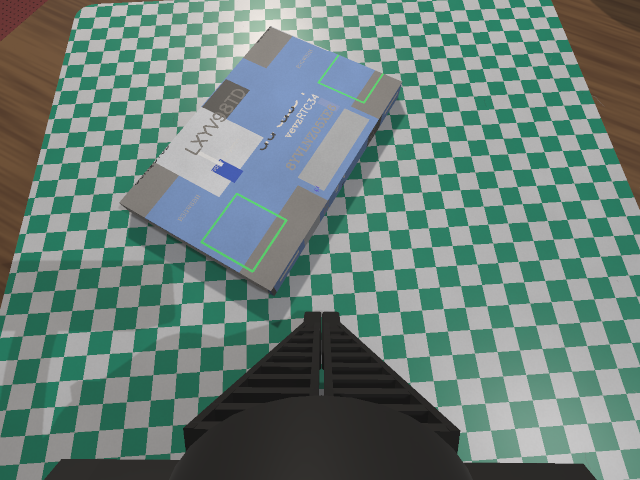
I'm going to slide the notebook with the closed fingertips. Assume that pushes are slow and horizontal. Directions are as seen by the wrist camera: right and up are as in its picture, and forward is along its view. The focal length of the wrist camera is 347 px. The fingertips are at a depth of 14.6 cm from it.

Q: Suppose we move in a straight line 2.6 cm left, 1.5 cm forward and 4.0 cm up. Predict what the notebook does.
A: It slides, and turns clockwise by about 15° (seen from above).

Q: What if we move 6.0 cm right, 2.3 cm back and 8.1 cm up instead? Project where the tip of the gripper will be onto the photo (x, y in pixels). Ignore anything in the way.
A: [490, 106]

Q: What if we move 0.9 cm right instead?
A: [344, 319]
